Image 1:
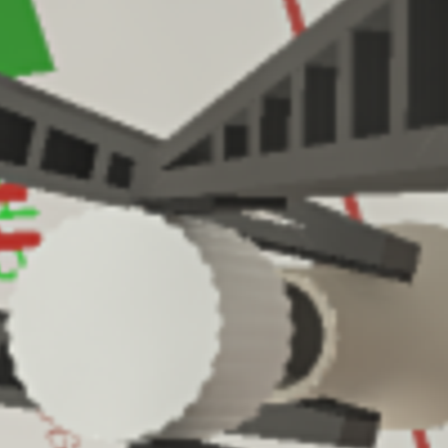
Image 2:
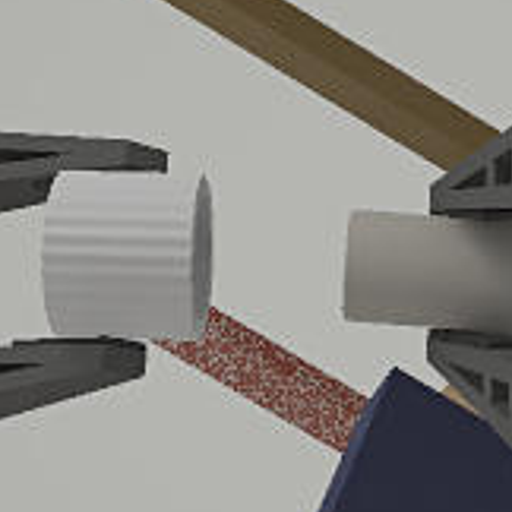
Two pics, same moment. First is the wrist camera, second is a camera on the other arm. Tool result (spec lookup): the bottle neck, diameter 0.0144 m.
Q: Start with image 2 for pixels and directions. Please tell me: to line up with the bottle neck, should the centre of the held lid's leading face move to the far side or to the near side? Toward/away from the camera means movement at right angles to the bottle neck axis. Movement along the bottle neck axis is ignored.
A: Far side

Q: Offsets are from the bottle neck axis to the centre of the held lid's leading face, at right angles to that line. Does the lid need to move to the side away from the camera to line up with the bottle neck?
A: Yes

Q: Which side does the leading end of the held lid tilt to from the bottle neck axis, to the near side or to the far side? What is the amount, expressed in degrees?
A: 1° to the far side

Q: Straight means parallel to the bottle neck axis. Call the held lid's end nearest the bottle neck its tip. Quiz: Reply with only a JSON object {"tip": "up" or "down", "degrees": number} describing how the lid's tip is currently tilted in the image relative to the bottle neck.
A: {"tip": "up", "degrees": 3}

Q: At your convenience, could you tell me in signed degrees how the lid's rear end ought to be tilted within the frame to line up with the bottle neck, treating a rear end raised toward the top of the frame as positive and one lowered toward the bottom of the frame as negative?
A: +3°
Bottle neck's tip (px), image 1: x=270, y=334
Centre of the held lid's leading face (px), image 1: x=190, y=330
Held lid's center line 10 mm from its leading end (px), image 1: x=148, y=326
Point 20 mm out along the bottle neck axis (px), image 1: x=197, y=338
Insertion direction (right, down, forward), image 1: [0.45, 0.01, 0.89]
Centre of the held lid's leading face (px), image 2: x=202, y=257
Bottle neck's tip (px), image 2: x=347, y=265
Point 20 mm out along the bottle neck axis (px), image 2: x=193, y=253
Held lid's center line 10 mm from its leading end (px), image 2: x=124, y=255
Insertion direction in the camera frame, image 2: [1.00, 0.08, -0.04]
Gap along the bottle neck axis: 18.5 mm
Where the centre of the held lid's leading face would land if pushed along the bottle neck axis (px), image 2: x=346, y=268
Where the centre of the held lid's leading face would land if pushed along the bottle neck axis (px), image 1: x=258, y=327

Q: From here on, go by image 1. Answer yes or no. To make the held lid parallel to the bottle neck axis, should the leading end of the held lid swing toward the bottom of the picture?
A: No

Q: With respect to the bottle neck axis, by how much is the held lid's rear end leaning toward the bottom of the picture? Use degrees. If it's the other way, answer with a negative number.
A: -3
